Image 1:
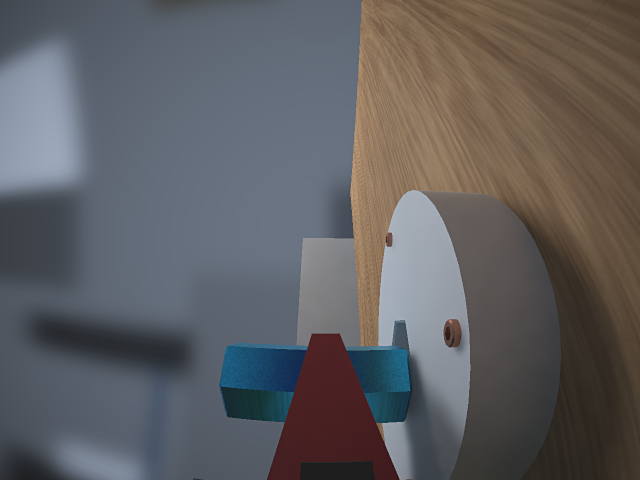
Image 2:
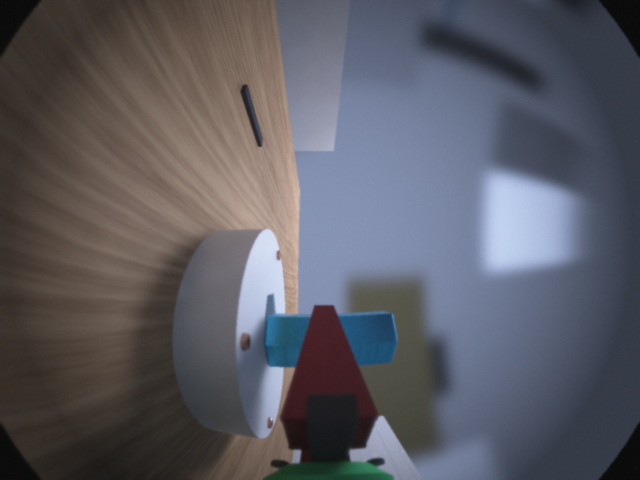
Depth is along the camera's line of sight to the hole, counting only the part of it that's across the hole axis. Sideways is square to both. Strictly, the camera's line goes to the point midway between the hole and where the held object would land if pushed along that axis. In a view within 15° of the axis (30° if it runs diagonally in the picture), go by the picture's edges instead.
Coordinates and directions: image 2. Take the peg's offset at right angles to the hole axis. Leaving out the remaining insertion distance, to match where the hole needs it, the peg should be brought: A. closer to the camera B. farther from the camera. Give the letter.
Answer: B
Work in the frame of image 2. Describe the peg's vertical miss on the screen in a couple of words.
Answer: Too far down
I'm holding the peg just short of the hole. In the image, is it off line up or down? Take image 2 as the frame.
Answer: down
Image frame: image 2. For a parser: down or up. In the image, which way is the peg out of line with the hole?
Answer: down
